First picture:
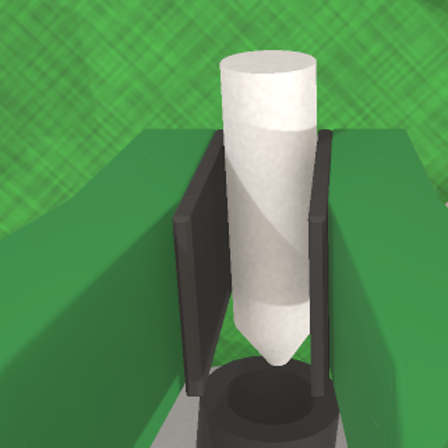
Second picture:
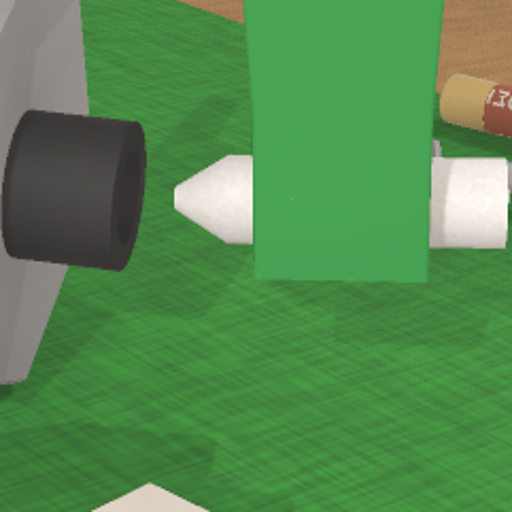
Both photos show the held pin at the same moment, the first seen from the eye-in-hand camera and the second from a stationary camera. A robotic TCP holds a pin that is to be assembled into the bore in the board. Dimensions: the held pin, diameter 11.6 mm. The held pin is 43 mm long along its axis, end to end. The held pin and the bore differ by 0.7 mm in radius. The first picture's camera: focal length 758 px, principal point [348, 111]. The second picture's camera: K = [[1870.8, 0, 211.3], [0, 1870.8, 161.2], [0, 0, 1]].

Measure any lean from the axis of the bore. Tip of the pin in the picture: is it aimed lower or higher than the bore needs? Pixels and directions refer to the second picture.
lower
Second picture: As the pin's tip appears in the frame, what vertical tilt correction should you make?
Tip tilted up
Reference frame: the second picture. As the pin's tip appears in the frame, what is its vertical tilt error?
Tip tilted down
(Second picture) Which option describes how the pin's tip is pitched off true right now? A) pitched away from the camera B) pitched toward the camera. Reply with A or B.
B
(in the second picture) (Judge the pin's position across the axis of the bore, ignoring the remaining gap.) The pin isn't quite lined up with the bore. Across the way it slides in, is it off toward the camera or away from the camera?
toward
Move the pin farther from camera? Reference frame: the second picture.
Yes
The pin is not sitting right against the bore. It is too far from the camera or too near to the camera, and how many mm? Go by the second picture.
Too near to the camera, by 0.8 mm.
